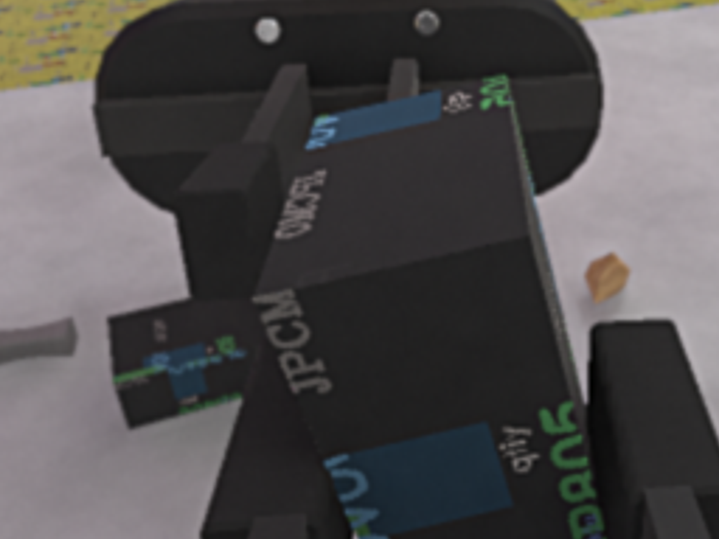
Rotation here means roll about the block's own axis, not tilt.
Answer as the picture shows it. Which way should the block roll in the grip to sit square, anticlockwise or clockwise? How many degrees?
Clockwise, 12°
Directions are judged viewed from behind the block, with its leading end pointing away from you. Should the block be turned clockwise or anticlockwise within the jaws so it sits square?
Clockwise
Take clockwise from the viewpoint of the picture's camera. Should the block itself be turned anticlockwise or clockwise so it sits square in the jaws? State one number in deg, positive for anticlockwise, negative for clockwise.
-12
